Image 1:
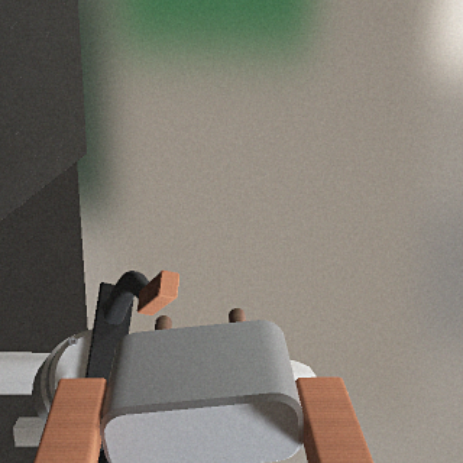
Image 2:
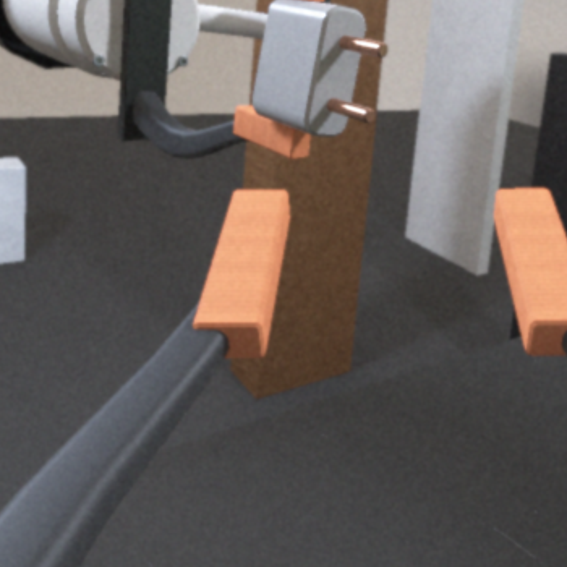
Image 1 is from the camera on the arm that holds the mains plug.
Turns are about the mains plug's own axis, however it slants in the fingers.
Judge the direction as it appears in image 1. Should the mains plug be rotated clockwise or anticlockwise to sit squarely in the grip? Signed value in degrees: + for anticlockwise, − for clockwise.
-6.8
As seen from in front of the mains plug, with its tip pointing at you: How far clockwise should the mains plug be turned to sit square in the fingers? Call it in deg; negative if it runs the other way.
-6.8
